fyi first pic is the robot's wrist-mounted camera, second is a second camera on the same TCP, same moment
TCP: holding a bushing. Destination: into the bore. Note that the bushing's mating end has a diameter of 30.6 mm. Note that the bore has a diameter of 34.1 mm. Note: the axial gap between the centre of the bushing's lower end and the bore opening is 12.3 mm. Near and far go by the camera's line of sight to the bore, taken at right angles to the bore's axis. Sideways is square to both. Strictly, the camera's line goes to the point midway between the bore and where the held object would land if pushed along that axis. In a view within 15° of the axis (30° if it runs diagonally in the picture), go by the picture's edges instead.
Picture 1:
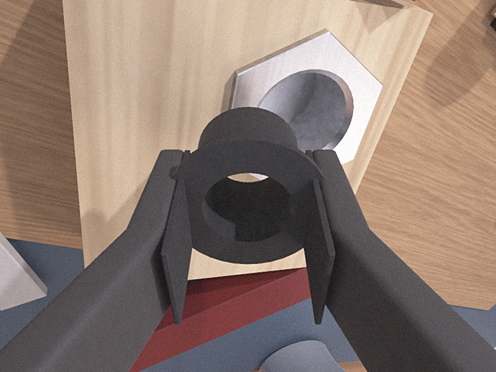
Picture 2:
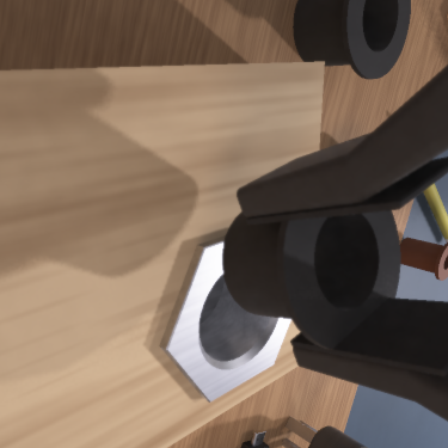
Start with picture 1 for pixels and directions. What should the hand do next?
Tilt the bushing's back end 14° right and 10° to the far side, pivoting on its leading end. Move the bushing 20.0 mm right and 12.4 mm to the far side. Then slide it straight in.
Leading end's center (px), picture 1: (247, 152)
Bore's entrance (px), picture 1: (303, 122)
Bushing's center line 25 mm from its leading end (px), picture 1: (247, 205)
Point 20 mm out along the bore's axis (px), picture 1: (329, 154)
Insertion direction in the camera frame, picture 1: [-0.29, -0.60, 0.75]
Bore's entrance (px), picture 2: (243, 314)
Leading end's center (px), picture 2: (265, 259)
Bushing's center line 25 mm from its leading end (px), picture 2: (342, 259)
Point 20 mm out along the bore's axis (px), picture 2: (294, 338)
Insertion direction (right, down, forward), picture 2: [-0.63, -0.26, 0.73]
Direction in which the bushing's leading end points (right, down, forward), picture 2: [-0.56, 0.00, 0.83]
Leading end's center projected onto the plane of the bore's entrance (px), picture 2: (233, 248)
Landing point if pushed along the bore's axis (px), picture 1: (237, 132)
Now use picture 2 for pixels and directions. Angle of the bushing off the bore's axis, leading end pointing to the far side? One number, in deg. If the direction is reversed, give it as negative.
11
